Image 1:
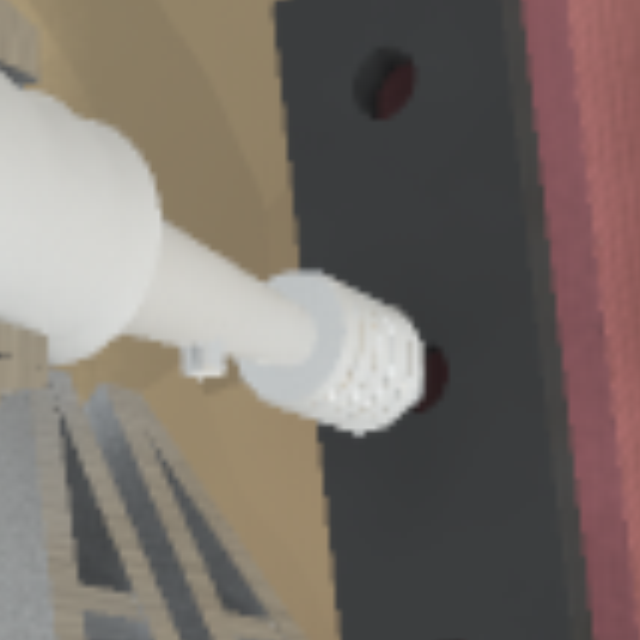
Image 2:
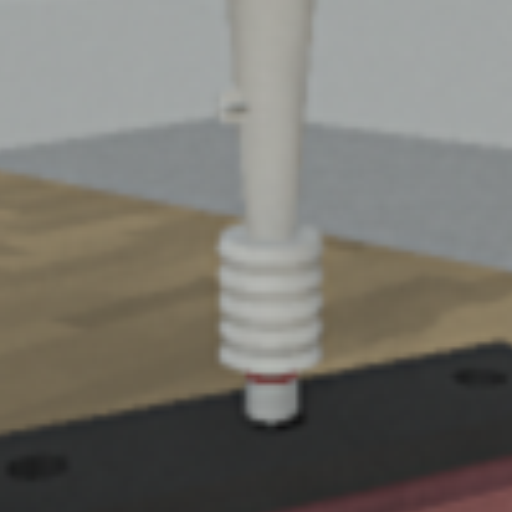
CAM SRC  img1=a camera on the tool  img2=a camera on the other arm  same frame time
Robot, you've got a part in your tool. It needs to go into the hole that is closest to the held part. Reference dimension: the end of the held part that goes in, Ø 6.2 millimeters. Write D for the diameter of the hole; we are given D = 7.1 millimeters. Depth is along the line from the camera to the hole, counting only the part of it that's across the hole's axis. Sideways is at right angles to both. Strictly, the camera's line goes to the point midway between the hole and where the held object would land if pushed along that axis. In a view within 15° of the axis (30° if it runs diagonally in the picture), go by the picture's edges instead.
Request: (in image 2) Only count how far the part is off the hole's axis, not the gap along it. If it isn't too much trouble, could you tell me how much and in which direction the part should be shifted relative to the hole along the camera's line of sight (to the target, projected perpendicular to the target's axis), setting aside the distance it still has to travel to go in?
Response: 2 mm toward the camera

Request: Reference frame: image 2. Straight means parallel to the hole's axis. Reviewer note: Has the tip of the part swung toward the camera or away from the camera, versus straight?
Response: The tip has swung 3° away from the camera.

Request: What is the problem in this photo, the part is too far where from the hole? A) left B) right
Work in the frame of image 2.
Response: A

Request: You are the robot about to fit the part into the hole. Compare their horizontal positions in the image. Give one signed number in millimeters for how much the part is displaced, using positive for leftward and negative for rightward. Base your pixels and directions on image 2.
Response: +1 mm
